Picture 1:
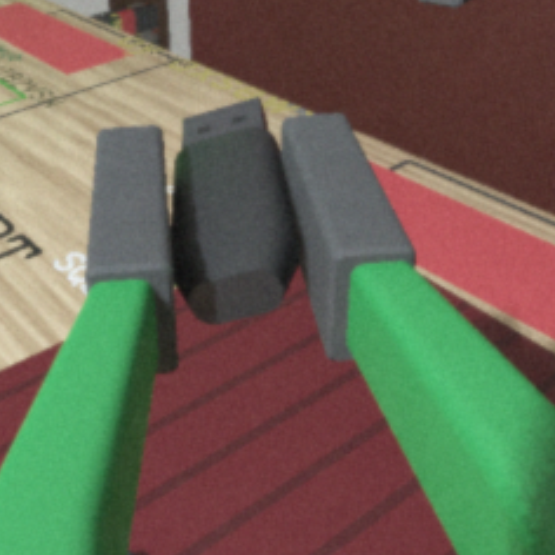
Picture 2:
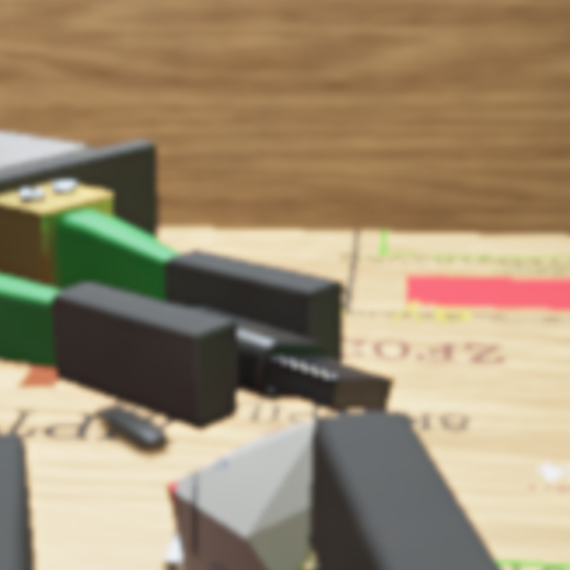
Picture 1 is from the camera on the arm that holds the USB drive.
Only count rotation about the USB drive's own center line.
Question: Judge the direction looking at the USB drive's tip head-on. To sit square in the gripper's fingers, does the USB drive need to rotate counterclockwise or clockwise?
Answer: Counterclockwise
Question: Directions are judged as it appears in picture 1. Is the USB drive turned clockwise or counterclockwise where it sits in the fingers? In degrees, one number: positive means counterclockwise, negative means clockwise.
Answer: 16
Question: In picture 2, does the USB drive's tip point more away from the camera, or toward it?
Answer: Toward
